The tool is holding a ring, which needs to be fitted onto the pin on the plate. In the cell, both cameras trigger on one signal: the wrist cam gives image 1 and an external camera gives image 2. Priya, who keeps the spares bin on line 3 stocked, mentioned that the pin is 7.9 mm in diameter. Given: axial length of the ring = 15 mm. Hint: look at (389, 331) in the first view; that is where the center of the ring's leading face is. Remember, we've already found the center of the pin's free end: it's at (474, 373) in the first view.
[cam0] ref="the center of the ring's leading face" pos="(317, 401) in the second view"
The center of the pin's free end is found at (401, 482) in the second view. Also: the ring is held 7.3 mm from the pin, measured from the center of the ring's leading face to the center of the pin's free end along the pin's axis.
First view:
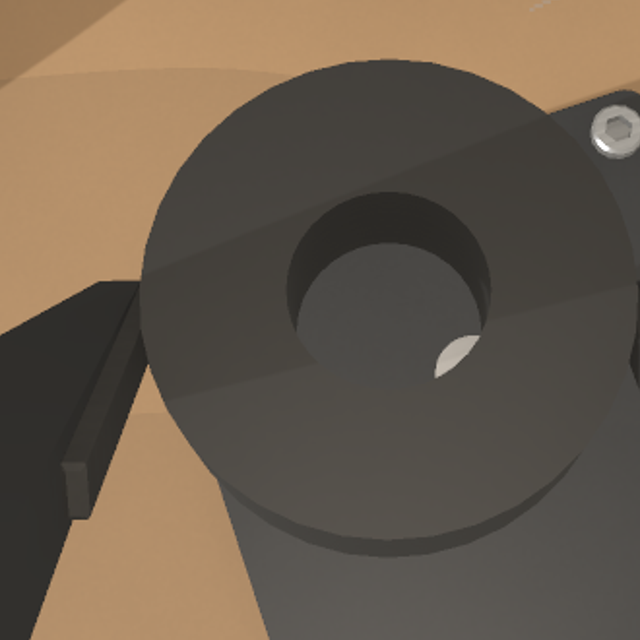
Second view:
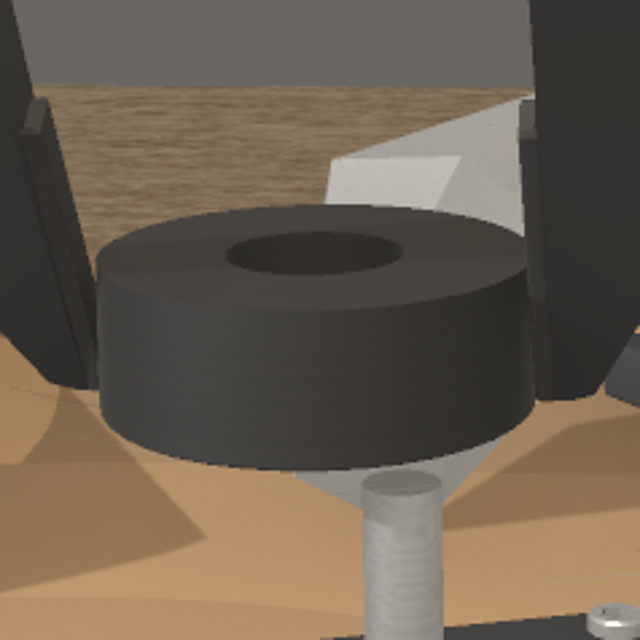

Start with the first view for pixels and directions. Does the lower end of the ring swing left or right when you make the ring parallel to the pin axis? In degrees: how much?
0.0 deg
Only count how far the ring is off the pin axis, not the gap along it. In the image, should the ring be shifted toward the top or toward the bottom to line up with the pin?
Toward the bottom
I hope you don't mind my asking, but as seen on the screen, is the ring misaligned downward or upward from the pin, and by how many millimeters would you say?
Upward, 3 mm
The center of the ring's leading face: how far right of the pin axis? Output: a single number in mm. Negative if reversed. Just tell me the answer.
-9
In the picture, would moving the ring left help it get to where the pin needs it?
No
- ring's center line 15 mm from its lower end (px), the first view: (388, 289)
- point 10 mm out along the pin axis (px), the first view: (480, 350)
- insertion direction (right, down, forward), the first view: [0.00, 0.27, 0.96]
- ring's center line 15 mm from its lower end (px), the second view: (314, 254)
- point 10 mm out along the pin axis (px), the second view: (400, 384)
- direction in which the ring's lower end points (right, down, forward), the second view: [0.02, 0.99, 0.14]
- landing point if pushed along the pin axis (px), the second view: (318, 471)
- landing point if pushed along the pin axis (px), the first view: (389, 348)
